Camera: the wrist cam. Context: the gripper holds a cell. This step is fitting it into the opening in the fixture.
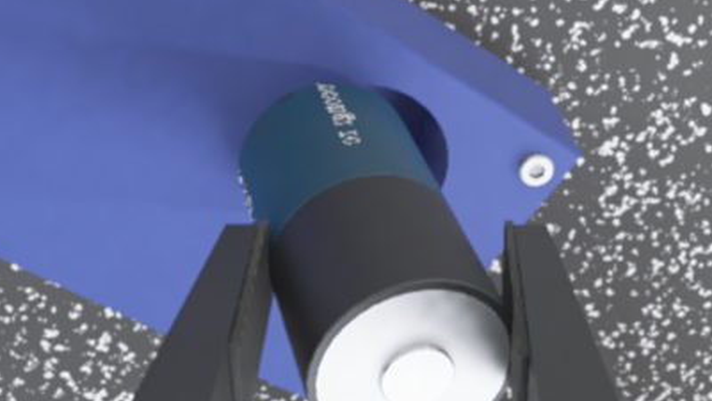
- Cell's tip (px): (324, 160)
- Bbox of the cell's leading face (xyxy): [238, 81, 407, 233]
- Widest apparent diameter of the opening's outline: 175 px
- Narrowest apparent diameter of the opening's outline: 153 px
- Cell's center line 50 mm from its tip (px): (415, 372)
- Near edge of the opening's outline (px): (349, 86)
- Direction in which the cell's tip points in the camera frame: [-0.26, -0.54, 0.80]
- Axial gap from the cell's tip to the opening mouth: 5 mm
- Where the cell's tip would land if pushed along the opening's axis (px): (322, 145)
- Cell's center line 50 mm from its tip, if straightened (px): (353, 369)

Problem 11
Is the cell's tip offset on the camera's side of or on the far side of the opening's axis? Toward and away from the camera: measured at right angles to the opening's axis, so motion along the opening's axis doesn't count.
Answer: Camera's side

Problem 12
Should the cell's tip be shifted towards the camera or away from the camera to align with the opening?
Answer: Away

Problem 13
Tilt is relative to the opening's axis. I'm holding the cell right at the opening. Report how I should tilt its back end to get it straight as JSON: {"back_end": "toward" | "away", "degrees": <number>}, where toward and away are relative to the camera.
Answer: {"back_end": "toward", "degrees": 3}

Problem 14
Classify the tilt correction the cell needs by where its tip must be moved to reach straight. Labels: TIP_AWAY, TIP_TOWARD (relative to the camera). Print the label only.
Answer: TIP_AWAY

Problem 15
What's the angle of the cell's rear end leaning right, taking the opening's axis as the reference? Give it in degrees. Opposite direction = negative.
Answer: 8
